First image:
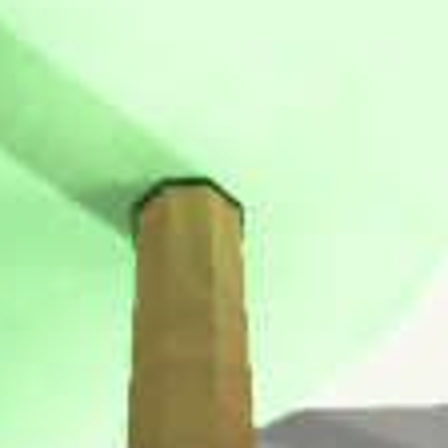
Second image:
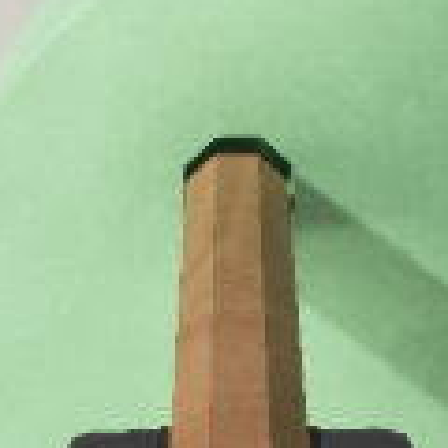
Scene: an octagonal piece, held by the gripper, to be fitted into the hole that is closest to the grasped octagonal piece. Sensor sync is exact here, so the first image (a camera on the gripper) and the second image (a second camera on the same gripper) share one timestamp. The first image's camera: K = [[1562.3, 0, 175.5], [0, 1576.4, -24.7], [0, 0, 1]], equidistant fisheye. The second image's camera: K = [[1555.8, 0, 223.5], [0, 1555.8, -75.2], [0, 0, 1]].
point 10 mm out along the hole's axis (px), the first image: [187, 269]
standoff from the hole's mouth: 2.2 mm
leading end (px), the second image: [236, 201]
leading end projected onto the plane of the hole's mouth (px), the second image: [236, 192]
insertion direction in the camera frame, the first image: [0.00, -0.32, 0.95]
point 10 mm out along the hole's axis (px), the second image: [239, 228]
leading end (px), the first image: [189, 232]

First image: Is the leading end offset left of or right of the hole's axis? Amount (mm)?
0.3 mm right
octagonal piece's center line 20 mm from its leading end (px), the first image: [190, 323]
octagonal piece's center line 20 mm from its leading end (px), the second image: [237, 287]
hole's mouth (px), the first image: [187, 227]
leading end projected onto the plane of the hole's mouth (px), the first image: [189, 223]

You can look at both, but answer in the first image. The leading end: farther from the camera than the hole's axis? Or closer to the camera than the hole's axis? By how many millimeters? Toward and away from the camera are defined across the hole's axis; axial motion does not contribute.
0.5 mm closer
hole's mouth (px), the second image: [238, 188]

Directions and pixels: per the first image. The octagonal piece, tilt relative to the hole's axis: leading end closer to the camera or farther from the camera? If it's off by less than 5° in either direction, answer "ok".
ok
